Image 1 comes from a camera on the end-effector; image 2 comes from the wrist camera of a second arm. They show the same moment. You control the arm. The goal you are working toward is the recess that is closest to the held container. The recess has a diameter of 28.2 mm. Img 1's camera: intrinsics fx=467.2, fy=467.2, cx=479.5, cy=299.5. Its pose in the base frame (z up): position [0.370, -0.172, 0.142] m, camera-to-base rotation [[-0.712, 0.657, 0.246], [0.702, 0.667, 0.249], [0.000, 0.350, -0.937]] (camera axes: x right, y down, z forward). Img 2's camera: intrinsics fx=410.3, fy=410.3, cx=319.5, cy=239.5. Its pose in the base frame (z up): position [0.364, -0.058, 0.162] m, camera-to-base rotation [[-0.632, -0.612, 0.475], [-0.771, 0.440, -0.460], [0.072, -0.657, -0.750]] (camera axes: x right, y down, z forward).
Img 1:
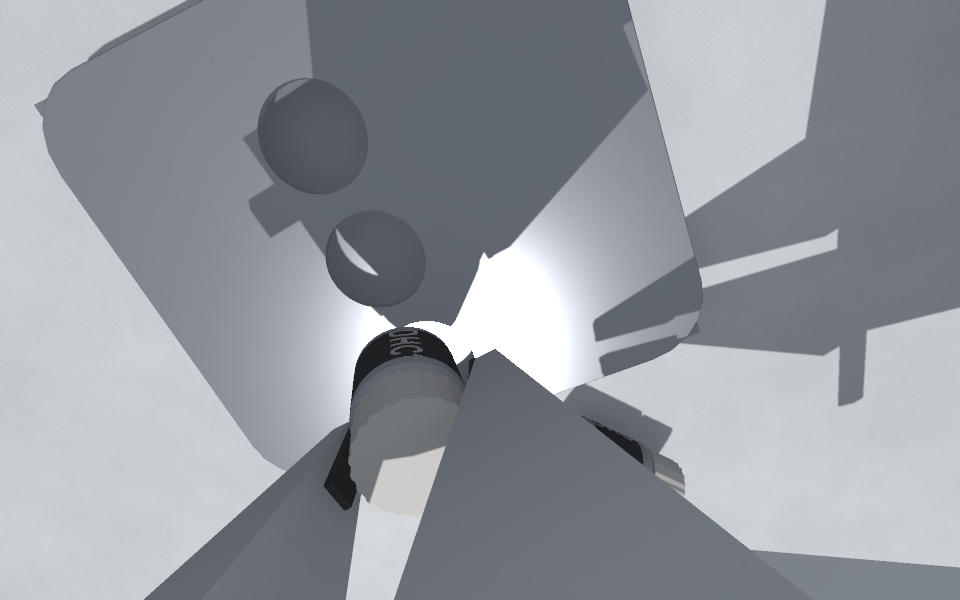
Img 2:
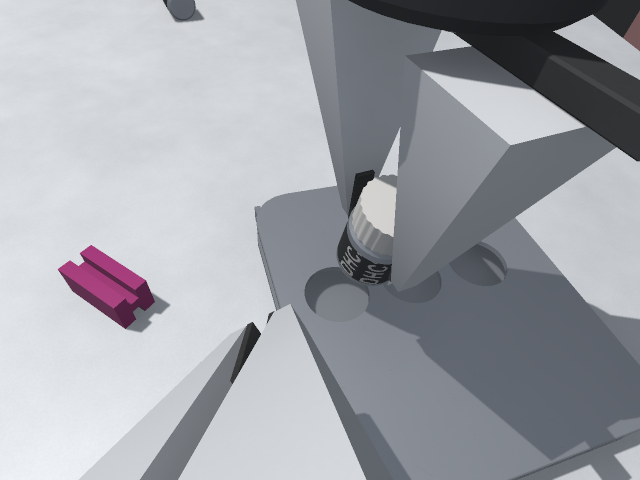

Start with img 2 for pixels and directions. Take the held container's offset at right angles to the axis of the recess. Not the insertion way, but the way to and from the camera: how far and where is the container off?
4.6 mm too far from the camera

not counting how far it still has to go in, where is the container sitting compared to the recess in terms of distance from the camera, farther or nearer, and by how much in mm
farther, 4.6 mm

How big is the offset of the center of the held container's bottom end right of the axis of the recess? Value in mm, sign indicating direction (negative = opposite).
8.8

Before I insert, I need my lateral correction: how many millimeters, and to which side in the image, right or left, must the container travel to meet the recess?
8.8 mm, left

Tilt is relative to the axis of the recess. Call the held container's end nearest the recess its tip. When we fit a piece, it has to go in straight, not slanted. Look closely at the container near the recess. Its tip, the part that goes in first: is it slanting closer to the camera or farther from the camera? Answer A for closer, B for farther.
B

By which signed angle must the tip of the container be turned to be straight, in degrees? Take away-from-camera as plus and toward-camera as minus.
-11°

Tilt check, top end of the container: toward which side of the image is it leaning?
Right

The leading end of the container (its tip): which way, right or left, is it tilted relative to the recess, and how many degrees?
Left, 7°
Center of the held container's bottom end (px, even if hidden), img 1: (405,371)
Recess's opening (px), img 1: (428,363)
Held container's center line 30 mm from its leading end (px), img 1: (414,431)
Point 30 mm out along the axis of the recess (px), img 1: (415,422)
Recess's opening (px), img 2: (337,293)
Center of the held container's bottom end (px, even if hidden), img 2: (366,258)
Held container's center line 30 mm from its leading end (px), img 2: (388,219)
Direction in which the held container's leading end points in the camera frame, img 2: [-0.15, 0.47, 0.87]
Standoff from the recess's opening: 21.3 mm
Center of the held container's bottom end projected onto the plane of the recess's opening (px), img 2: (358,289)
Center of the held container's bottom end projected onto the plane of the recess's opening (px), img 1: (416,335)
